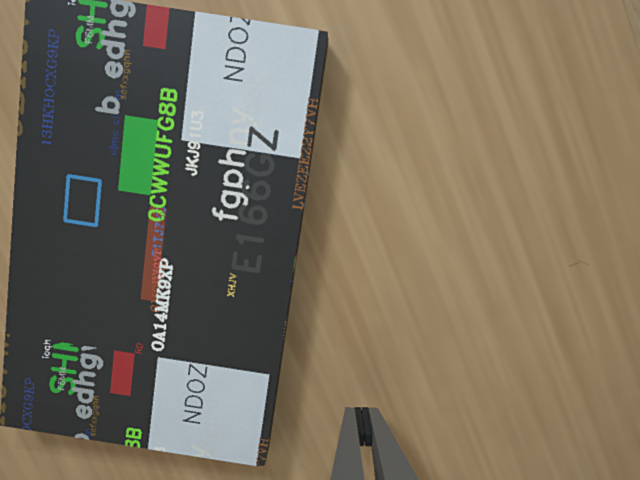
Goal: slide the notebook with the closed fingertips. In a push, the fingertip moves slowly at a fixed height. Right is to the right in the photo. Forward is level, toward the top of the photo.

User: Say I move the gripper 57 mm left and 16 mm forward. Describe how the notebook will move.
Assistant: It slides, and turns clockwise by about 20° (seen from above).
